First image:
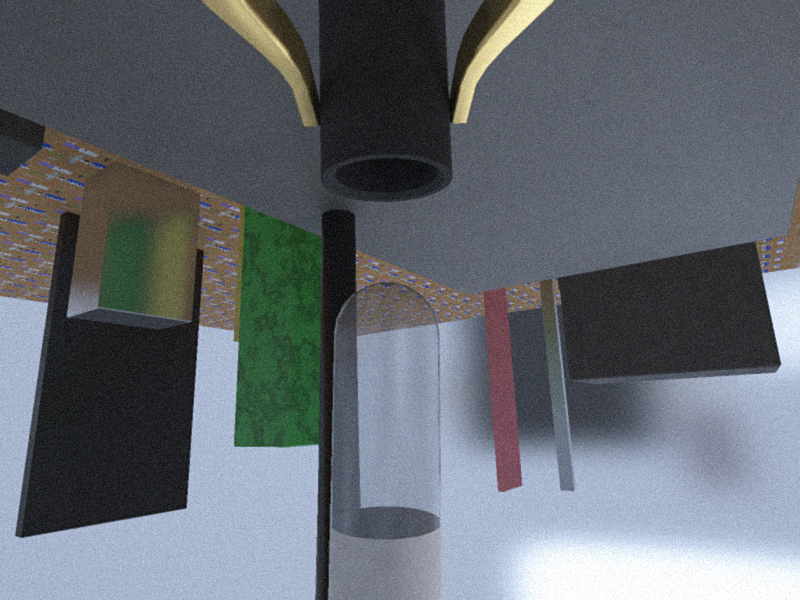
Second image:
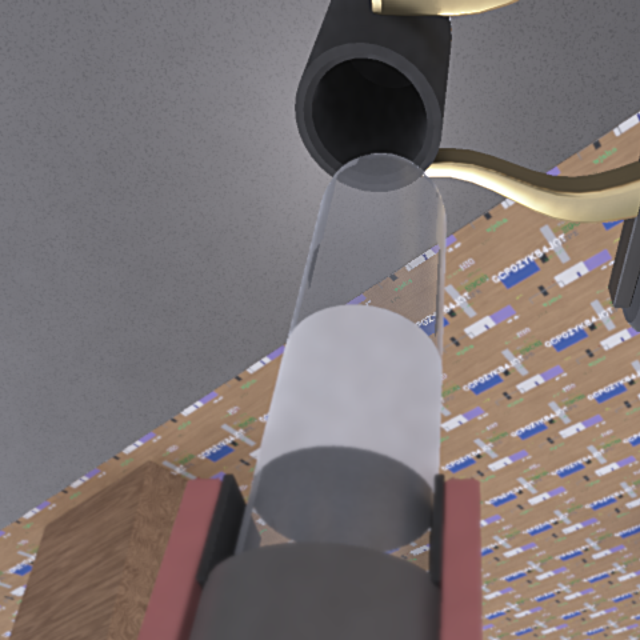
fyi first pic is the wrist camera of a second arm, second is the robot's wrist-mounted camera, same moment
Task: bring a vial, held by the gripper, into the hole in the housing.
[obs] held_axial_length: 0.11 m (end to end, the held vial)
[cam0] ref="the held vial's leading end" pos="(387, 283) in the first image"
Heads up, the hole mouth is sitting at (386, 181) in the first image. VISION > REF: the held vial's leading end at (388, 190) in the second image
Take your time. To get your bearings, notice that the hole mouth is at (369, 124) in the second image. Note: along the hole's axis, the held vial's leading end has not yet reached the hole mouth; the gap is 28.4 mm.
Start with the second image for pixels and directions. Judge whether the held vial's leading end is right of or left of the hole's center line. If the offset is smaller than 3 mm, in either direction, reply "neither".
right
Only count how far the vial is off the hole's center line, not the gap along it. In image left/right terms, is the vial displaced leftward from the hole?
No
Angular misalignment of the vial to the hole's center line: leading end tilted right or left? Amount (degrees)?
1° left
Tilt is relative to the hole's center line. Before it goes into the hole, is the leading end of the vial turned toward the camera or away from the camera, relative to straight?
away
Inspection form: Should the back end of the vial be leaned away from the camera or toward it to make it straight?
The back end should be leaned 2° away from the camera.
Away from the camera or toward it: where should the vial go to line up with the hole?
Away from it
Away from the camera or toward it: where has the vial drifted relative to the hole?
Toward it
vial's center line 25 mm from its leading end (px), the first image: (386, 388)
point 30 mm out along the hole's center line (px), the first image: (390, 294)
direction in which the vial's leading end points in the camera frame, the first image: [0.00, -0.99, 0.15]
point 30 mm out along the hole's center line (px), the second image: (352, 195)
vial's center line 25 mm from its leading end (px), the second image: (378, 260)
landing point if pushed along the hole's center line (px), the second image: (400, 122)
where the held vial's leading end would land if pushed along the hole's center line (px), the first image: (384, 170)
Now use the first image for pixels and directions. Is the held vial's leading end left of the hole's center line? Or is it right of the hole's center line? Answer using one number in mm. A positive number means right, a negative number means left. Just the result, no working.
-0.6
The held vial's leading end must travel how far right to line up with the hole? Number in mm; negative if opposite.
0.6
